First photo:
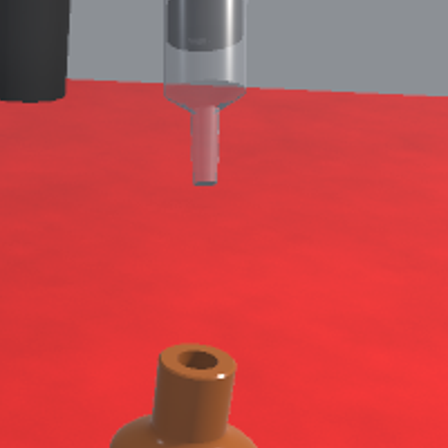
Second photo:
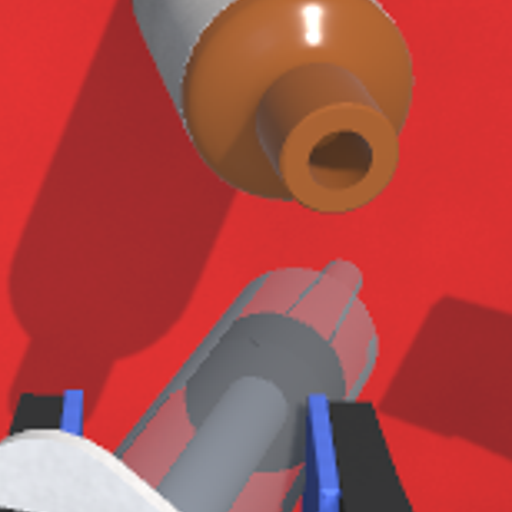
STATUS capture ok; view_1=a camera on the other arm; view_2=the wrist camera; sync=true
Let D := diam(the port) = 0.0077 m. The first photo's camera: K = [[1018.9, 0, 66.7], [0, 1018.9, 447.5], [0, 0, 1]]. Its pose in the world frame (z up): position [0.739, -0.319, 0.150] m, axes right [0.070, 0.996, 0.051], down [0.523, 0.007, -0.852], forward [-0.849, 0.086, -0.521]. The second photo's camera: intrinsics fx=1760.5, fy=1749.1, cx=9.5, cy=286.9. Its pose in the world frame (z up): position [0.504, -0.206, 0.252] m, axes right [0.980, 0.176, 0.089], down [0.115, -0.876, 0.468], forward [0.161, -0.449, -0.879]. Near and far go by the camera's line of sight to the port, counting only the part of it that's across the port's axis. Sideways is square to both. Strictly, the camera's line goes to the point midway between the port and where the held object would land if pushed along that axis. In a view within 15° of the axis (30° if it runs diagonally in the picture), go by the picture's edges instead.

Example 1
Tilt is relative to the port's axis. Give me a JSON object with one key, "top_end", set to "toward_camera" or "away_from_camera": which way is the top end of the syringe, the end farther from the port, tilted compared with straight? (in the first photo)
{"top_end": "away_from_camera"}
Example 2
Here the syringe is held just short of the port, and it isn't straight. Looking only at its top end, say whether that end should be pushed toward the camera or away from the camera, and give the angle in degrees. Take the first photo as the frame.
Toward the camera, 28°
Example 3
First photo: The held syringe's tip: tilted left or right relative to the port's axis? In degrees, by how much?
7 deg right
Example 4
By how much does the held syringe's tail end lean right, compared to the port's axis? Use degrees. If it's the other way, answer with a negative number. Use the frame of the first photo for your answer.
-7
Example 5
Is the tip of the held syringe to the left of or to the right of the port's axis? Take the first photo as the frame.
left
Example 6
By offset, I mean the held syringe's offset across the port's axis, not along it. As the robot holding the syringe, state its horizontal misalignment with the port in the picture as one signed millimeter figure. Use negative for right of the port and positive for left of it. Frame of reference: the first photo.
+2.6 mm
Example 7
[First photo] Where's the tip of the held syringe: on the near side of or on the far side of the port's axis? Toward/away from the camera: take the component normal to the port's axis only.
far side
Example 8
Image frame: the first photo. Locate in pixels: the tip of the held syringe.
(204, 183)
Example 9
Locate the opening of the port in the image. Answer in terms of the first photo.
(197, 359)
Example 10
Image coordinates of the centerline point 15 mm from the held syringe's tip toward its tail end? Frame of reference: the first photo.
(204, 96)
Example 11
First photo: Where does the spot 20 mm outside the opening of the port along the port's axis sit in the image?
(211, 256)
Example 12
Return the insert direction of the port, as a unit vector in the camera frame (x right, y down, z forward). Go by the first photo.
[-0.05, 0.85, 0.52]
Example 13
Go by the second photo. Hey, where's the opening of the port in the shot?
(340, 160)
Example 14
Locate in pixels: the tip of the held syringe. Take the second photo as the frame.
(342, 278)
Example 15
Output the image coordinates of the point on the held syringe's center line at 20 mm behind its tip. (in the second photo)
(289, 356)
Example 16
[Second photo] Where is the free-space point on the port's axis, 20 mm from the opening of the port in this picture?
(387, 235)
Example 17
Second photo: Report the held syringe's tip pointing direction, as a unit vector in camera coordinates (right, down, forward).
[0.40, -0.37, 0.84]
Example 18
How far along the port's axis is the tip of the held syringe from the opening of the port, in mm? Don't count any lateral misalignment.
30.3 mm
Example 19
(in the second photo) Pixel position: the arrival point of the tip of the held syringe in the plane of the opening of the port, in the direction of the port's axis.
(276, 159)
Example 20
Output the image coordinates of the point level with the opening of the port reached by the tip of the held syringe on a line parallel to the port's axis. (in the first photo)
(185, 341)
